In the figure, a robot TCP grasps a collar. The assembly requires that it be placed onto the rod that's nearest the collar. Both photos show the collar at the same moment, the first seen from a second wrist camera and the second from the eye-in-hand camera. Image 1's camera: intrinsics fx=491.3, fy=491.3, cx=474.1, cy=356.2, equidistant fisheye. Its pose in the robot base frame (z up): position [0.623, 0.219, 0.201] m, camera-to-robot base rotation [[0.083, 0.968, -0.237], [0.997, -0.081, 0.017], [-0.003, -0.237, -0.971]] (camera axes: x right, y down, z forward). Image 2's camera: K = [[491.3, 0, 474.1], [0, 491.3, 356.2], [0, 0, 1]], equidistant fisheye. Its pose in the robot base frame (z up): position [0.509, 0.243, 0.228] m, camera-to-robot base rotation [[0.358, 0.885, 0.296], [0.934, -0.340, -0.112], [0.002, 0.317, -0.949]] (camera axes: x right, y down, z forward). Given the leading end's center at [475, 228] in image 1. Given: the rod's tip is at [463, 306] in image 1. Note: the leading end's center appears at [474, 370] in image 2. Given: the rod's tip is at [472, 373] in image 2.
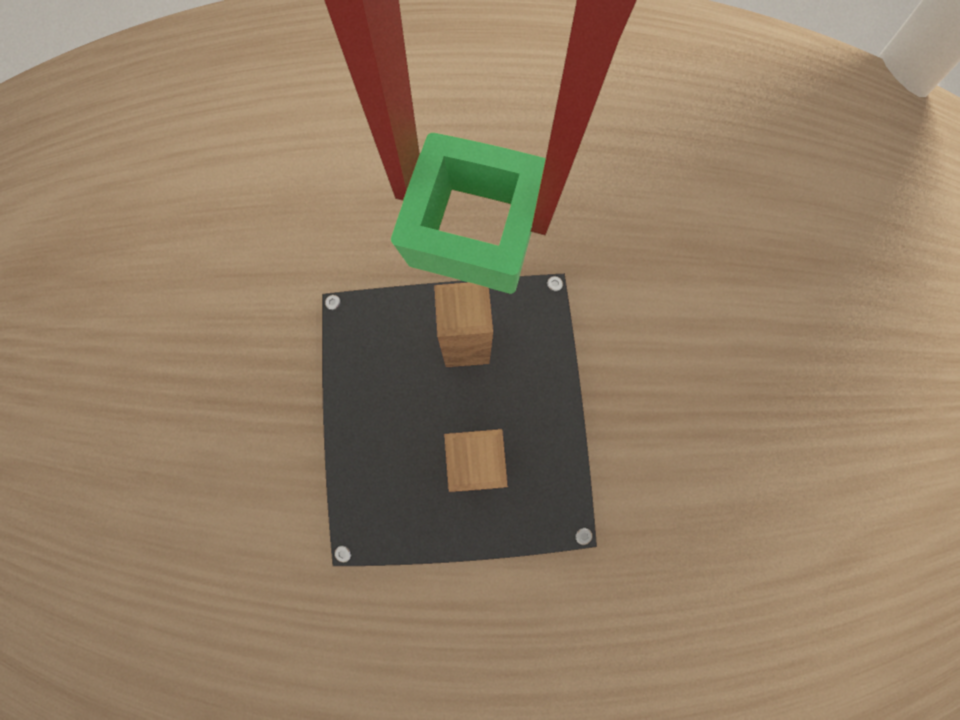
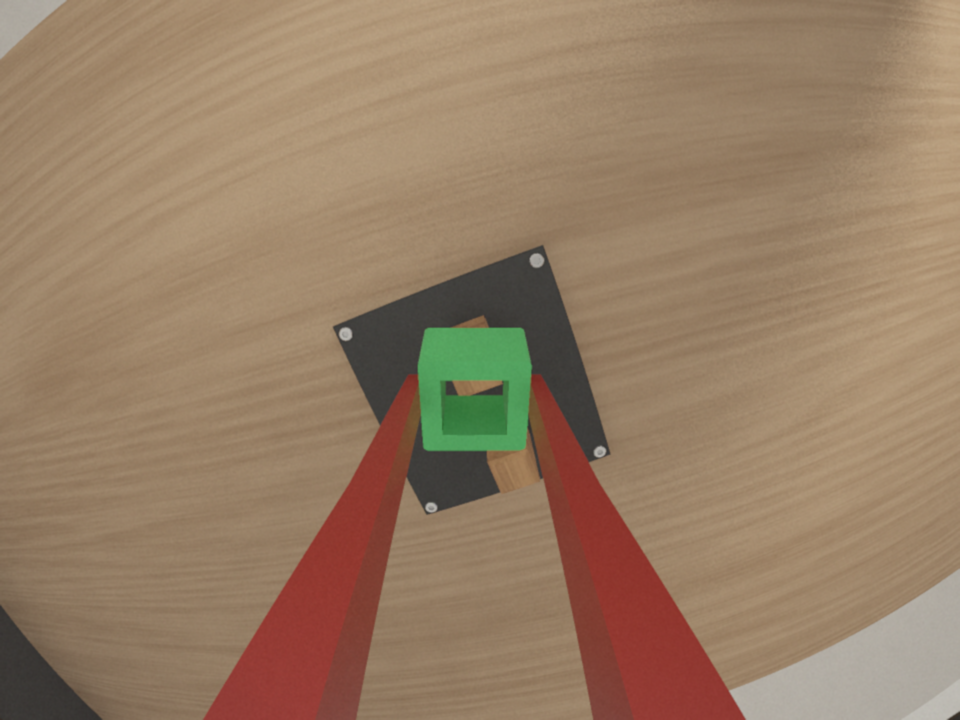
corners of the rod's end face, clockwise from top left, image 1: [440, 288], [482, 284], [486, 324], [443, 328]
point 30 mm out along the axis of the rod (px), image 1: [460, 268]
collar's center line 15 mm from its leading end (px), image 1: [471, 208]
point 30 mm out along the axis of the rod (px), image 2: [472, 405]
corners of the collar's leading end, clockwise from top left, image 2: [424, 327], [524, 327], [519, 409], [428, 410]
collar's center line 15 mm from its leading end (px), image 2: [474, 396]
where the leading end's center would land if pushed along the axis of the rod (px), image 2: [474, 342]
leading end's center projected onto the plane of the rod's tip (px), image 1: [475, 272]
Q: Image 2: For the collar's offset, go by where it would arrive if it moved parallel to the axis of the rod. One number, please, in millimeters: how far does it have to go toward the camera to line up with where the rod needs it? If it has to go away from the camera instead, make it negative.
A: -12.3 mm
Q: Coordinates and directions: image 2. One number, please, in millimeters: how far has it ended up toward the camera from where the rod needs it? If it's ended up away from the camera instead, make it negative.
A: +12.3 mm
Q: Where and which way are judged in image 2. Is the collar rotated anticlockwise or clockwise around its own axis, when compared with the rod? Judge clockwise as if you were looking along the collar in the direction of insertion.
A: clockwise
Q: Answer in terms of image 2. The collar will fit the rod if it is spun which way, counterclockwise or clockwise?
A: counterclockwise
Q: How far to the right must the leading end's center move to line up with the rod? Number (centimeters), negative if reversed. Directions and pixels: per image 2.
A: -0.05
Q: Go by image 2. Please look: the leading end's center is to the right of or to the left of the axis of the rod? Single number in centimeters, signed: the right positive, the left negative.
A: +0.05
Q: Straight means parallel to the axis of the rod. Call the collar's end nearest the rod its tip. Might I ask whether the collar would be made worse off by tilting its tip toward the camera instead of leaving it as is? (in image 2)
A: Yes
